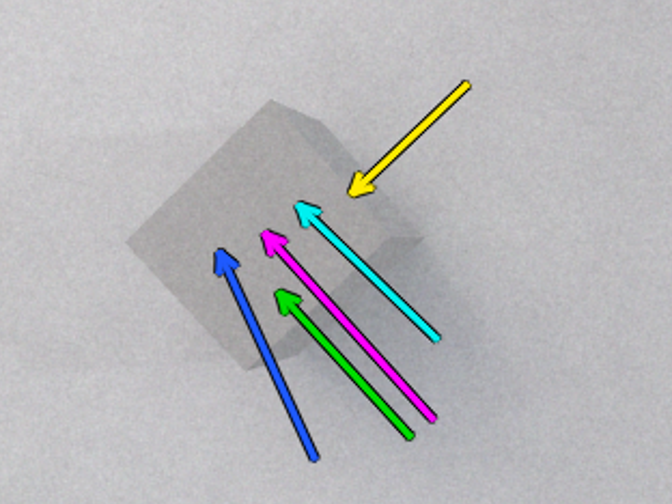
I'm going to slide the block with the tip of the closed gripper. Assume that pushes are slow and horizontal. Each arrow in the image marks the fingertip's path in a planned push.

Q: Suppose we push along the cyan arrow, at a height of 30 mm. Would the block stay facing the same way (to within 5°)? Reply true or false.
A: false
